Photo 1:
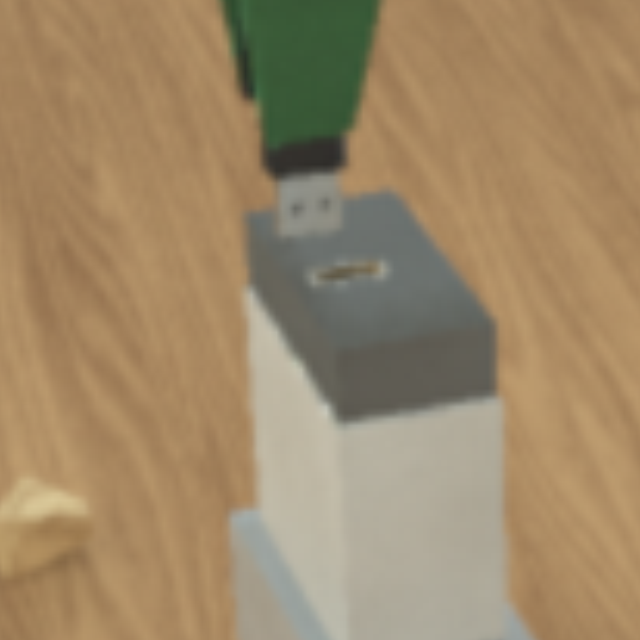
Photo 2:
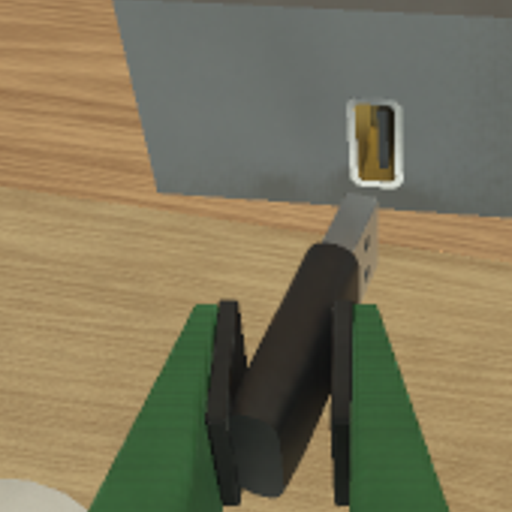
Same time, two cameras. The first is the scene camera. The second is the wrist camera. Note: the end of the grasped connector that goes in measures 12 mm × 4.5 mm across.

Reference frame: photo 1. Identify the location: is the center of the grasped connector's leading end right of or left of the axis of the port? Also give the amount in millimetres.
left, 6.7 mm
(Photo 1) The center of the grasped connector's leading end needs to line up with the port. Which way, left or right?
right
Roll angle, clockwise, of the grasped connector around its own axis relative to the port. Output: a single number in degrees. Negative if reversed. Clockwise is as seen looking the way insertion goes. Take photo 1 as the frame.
2
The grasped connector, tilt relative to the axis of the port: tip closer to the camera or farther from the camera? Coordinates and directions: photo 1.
closer
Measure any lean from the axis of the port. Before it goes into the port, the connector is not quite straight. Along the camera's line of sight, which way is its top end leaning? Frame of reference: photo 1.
Away from the camera
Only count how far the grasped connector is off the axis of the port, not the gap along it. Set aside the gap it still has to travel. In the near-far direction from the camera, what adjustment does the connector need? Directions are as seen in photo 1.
Move it farther from the camera.
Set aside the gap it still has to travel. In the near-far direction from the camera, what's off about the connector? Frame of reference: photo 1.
It's too near the camera.
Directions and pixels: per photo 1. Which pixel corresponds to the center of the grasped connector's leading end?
[310, 231]
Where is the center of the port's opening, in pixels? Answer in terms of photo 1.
[347, 272]
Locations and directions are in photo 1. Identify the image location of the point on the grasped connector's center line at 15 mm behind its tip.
[304, 156]
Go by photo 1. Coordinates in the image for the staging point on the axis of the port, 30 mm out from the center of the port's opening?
[340, 129]
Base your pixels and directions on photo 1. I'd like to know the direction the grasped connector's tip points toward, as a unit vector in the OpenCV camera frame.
[0.03, 0.93, 0.38]
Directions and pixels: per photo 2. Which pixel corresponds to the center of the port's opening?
[375, 144]
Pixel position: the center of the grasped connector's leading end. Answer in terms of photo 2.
[363, 228]
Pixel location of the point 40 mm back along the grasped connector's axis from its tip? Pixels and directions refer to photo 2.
[257, 454]
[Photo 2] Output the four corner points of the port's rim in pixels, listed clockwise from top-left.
[354, 103], [393, 105], [395, 182], [358, 179]
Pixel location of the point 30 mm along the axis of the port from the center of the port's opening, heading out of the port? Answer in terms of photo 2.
[339, 300]
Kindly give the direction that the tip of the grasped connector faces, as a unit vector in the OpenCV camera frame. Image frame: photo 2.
[0.29, -0.73, 0.62]
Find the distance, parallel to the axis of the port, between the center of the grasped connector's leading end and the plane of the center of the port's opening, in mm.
9.6 mm
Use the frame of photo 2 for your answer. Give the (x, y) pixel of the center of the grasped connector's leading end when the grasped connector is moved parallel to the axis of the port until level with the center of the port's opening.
[373, 183]
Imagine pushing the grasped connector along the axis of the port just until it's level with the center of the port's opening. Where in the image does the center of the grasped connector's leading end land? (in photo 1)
[312, 277]
